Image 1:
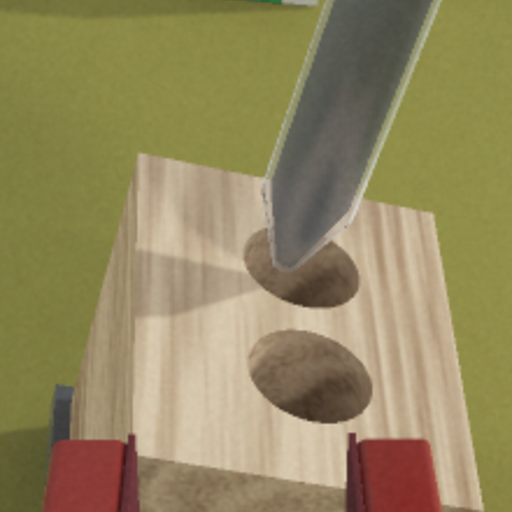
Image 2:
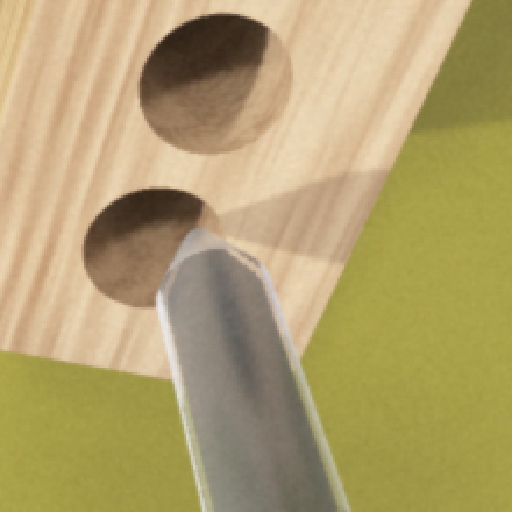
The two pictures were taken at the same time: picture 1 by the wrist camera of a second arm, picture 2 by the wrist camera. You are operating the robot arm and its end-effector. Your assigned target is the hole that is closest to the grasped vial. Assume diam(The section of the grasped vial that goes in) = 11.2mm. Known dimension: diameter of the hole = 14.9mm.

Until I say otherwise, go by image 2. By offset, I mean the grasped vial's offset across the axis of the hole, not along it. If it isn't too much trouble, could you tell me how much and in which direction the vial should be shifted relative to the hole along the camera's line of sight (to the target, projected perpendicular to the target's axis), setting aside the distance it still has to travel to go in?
1.5 mm away from the camera
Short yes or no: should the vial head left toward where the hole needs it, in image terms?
Yes
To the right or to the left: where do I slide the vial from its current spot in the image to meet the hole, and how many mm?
To the left, 4.6 mm
